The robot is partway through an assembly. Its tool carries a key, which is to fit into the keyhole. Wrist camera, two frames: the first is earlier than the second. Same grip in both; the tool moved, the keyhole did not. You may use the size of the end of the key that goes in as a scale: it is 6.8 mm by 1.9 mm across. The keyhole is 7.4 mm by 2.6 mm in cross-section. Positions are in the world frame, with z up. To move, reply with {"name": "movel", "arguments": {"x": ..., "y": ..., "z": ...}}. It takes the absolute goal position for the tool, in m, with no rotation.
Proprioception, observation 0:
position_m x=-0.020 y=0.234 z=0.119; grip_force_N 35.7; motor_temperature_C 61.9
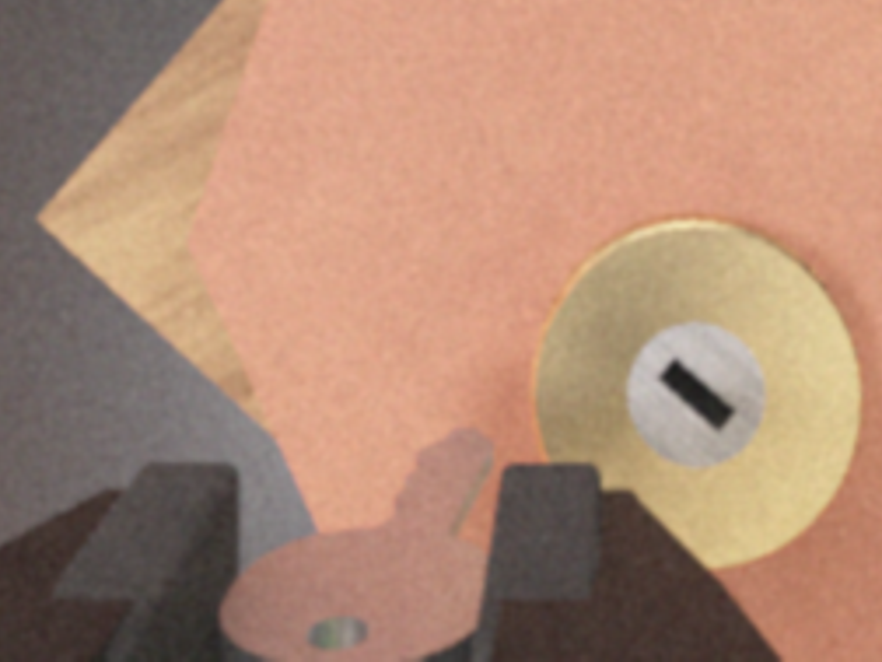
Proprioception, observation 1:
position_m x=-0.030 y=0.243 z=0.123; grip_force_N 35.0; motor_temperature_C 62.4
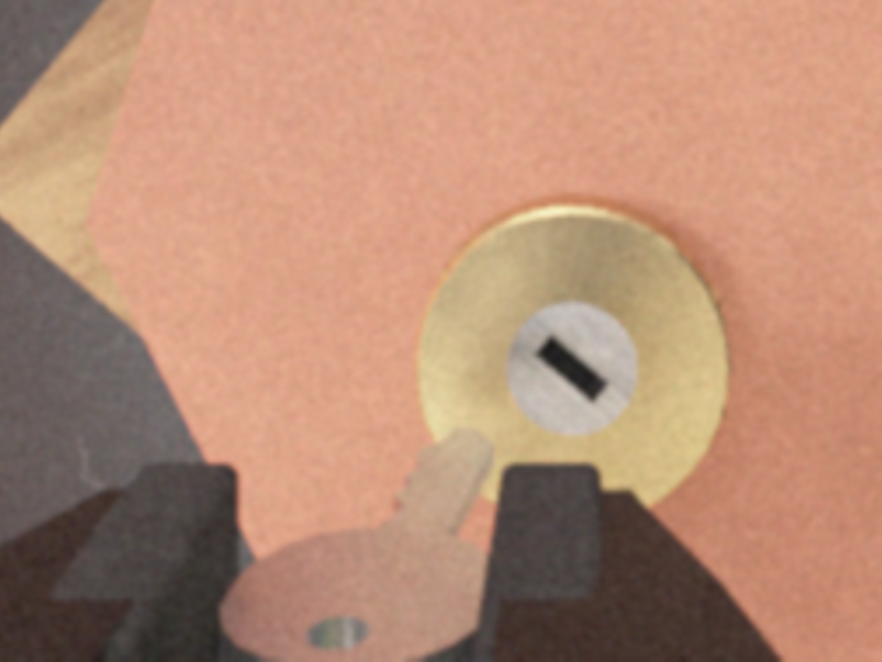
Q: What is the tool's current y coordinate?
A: 0.243 m
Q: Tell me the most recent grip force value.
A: 35.0 N
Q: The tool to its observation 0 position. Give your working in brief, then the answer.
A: Now at x=-0.030 y=0.243 z=0.123
Move by x=0.010 y=-0.009 z=-0.004
x: -0.030 + 0.010 = -0.020
y: 0.243 - 0.009 = 0.234
z: 0.123 - 0.004 = 0.119
So: {"name": "movel", "arguments": {"x": -0.020, "y": 0.234, "z": 0.119}}
